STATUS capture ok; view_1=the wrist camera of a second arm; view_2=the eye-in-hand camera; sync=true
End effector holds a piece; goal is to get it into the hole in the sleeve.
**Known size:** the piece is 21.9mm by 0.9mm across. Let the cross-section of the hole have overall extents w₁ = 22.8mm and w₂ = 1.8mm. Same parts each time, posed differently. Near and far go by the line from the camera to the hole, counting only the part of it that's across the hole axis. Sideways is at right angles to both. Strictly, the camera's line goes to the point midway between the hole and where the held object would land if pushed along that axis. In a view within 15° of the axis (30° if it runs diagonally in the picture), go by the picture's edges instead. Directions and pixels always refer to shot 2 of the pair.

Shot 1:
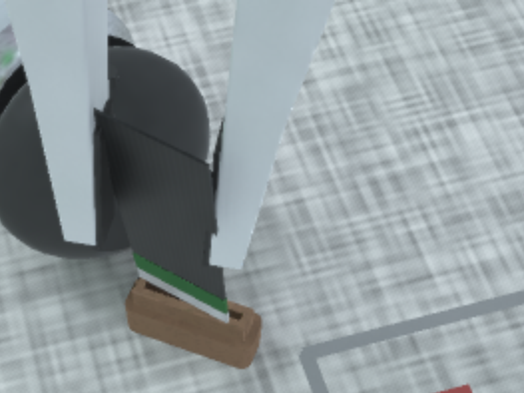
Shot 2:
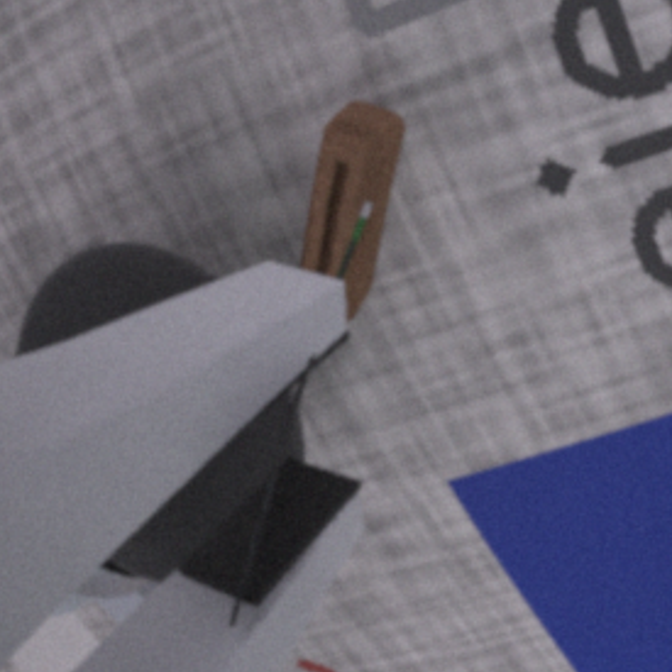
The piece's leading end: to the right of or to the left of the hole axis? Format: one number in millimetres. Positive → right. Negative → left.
4
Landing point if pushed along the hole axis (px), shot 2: (357, 248)

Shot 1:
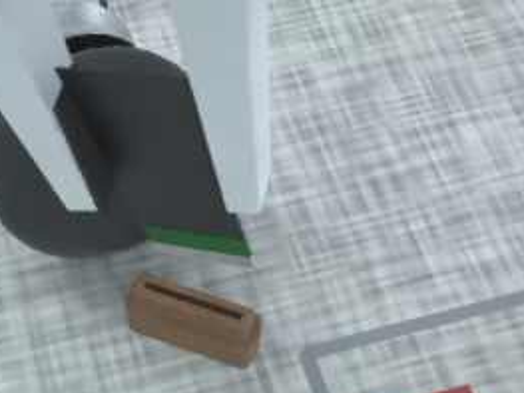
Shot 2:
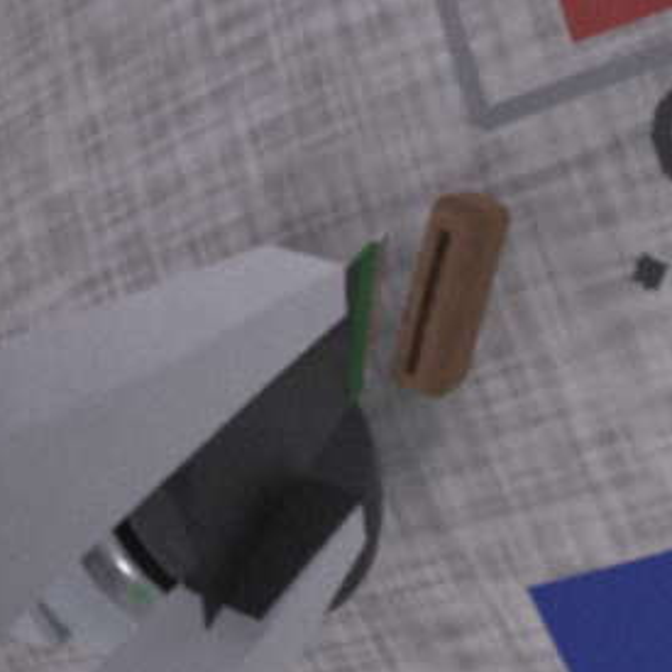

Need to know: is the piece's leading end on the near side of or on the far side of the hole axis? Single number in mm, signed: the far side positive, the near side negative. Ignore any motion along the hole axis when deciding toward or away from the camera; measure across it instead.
0

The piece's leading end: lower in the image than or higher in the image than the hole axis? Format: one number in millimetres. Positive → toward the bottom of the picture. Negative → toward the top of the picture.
-3
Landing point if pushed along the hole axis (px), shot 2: (417, 286)

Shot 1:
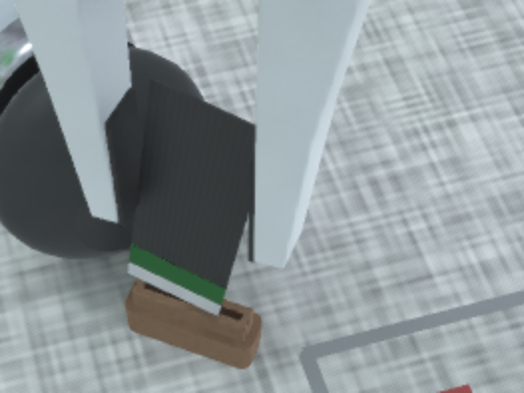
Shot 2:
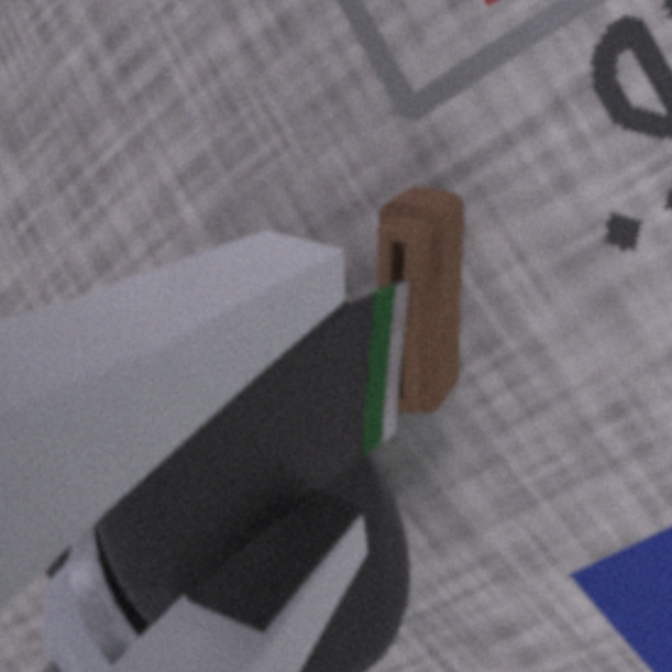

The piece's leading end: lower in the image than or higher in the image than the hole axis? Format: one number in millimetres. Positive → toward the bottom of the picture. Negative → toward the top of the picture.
3
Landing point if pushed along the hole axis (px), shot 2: (402, 352)

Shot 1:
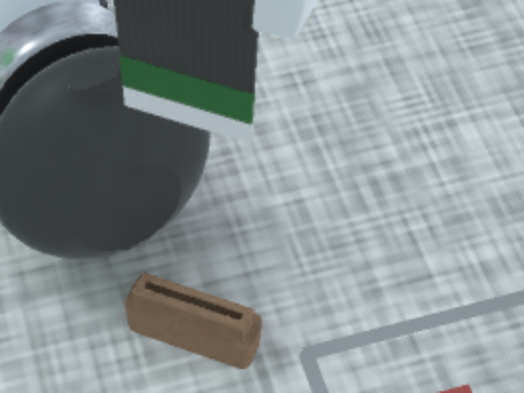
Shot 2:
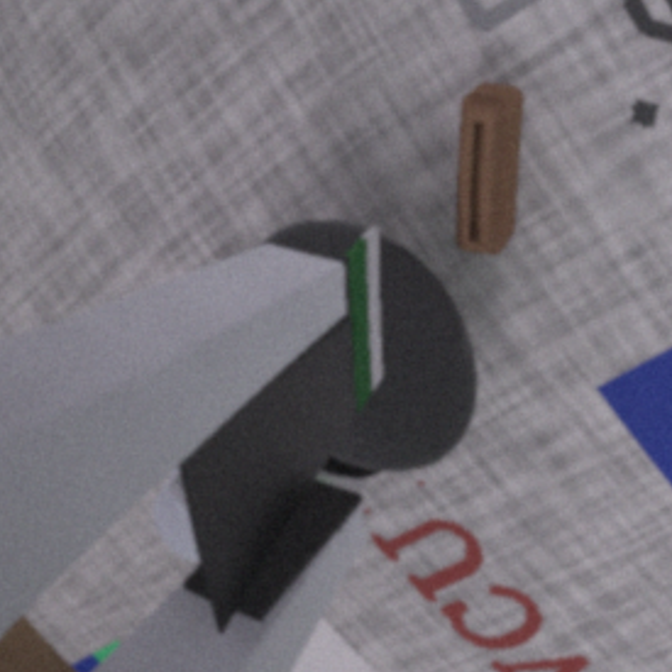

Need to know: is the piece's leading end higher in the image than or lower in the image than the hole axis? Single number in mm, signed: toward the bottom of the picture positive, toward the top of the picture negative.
0

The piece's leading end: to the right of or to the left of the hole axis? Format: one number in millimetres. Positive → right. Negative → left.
0

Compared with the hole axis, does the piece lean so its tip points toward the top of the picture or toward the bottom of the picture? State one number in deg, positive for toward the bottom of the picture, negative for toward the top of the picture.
0.0
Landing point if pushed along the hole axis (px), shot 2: (475, 184)

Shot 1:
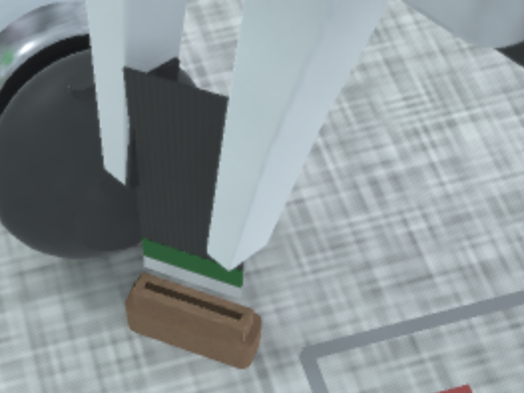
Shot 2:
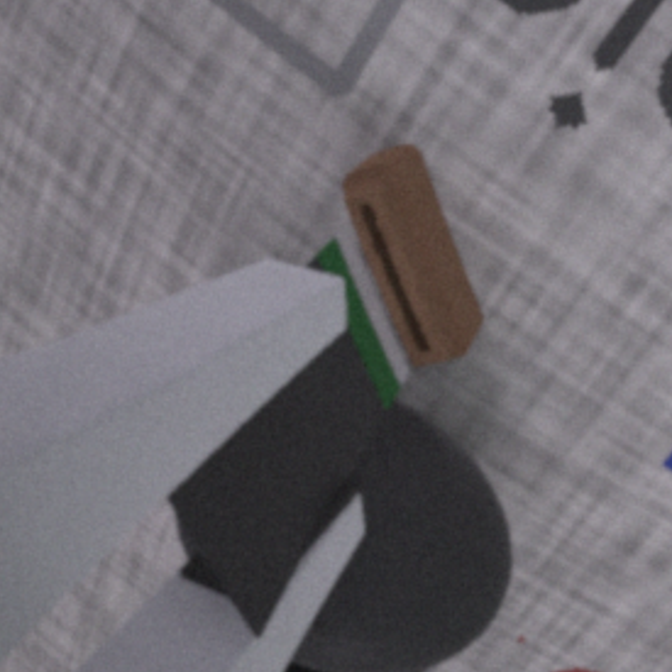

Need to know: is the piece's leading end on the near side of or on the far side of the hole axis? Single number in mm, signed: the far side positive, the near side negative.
0

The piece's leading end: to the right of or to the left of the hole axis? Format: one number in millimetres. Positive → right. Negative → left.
0

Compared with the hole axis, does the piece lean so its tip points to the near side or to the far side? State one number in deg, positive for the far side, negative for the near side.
0.0
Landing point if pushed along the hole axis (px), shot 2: (391, 282)
